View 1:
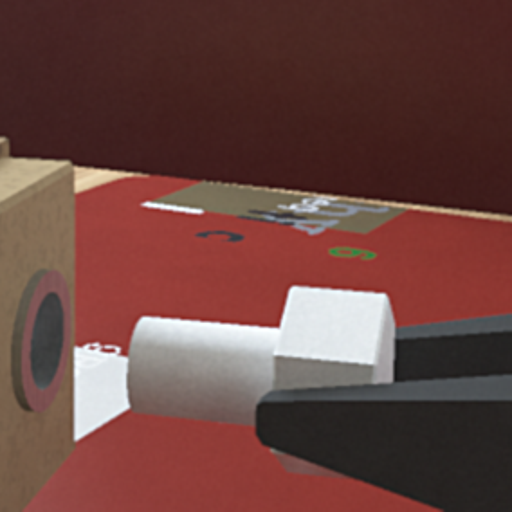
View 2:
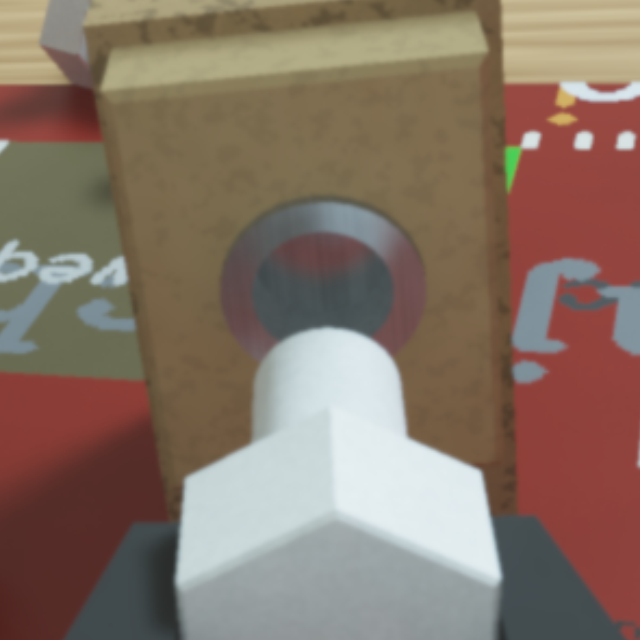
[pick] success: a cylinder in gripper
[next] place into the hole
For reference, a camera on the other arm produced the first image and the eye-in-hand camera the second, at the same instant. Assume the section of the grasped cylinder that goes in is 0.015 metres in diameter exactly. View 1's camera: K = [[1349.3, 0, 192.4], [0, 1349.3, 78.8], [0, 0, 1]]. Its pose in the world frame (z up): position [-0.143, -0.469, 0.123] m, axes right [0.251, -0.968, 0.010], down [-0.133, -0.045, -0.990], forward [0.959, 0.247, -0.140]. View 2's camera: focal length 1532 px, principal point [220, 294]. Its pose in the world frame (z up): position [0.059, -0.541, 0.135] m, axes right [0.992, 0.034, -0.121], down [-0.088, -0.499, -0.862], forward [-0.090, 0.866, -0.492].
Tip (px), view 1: [140, 364]
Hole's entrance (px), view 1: [47, 340]
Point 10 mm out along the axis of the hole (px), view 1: [106, 346]
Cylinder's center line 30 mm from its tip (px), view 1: [327, 383]
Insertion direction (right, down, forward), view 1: [-0.97, -0.04, 0.25]
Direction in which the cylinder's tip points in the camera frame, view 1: [-0.97, -0.04, 0.25]
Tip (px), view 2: [326, 391]
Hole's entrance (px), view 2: [322, 294]
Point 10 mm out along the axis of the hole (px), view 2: [325, 341]
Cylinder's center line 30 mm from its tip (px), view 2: [335, 584]
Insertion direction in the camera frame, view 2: [0.03, -0.50, 0.87]
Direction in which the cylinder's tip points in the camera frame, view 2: [0.03, -0.50, 0.87]
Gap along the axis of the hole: 15.7 mm
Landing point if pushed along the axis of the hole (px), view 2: [323, 313]
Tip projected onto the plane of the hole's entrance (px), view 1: [47, 355]
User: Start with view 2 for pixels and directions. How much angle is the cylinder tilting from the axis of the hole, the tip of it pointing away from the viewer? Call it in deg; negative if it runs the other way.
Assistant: 0
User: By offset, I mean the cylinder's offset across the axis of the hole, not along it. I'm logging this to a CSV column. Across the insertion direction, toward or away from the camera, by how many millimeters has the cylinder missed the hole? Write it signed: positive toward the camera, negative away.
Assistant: -2.4
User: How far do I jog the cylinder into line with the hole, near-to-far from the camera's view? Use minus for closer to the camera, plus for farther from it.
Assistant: -2.4 mm
